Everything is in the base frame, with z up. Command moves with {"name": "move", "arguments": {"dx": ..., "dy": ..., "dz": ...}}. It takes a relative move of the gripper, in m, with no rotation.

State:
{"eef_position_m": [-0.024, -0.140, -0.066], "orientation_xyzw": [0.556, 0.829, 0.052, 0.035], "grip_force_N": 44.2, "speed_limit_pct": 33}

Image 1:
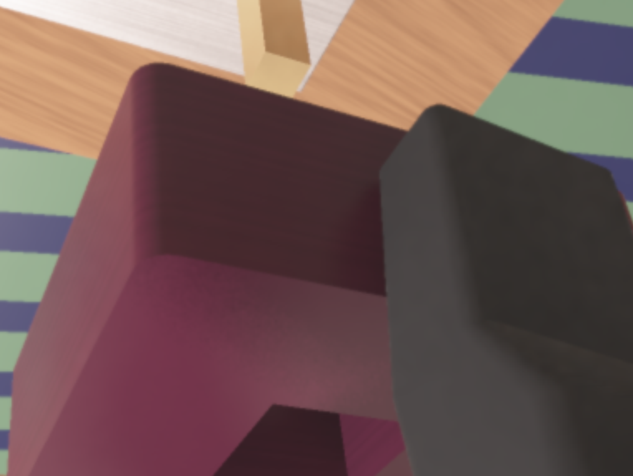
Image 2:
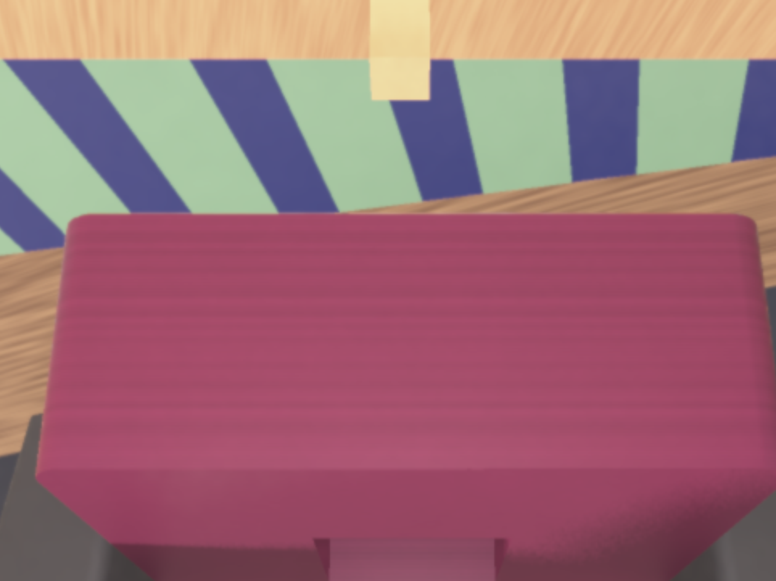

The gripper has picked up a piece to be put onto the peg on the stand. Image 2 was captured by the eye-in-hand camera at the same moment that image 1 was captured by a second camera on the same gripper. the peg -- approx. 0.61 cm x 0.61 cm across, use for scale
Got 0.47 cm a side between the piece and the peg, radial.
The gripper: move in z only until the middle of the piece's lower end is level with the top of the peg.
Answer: {"name": "move", "arguments": {"dx": 0.000, "dy": 0.000, "dz": -0.034}}
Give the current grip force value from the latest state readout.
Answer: 44.2 N
